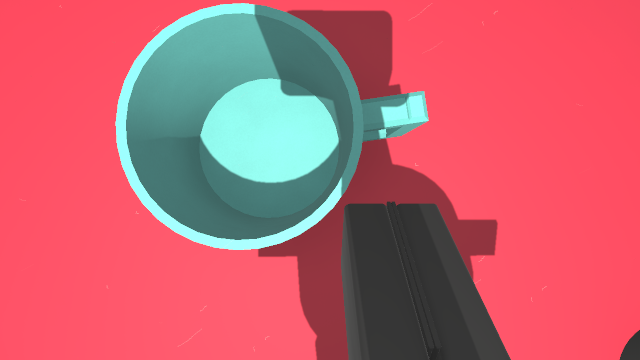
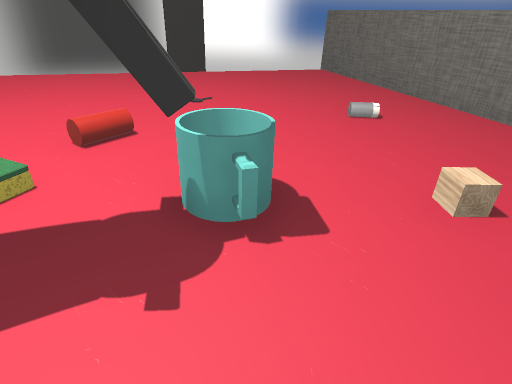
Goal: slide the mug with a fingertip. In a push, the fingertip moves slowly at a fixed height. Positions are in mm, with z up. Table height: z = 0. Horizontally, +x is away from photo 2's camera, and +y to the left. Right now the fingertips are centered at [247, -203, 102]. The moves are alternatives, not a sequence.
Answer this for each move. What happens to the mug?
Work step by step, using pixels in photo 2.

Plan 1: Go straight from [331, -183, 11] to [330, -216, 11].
Center of mass: [227, 170]
Path: [185, 170] to [217, 171]
Looking along the push, its line passes 39 mm left of the center of mass.
Pushing on the left turns it clockwise.
Answer: It slides, and turns clockwise by about 25° (seen from above).

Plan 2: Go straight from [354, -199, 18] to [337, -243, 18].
Center of mass: [227, 170]
Path: [204, 156] to [243, 164]
Looking along the push, its line passes 47 mm left of the center of mass.
Pushing on the left turns it clockwise.
Answer: It slides, and turns clockwise by about 25° (seen from above).
